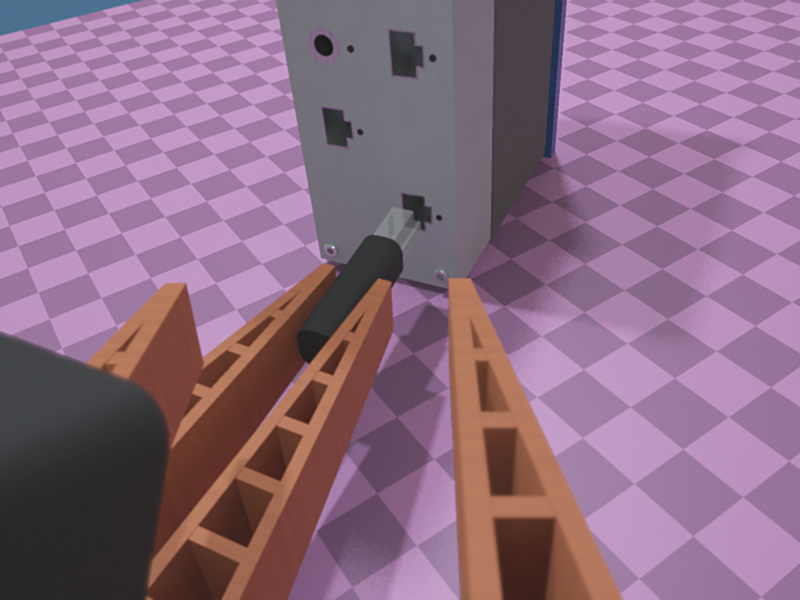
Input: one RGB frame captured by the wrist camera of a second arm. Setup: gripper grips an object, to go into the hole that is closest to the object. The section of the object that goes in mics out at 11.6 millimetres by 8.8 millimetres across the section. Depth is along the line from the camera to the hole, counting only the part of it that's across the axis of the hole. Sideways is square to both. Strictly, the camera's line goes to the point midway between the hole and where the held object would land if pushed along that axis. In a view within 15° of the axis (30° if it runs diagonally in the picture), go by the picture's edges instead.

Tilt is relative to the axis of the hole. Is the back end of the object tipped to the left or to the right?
right
